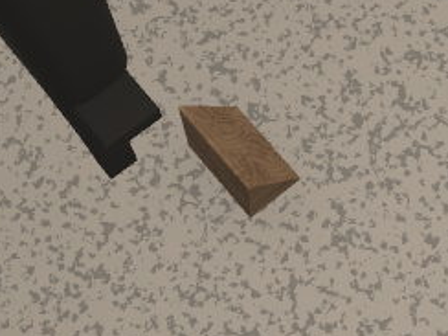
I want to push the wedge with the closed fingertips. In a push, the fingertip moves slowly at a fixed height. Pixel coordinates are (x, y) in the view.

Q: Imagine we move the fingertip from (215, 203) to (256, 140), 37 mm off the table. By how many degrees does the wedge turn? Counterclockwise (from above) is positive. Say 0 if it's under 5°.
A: 41
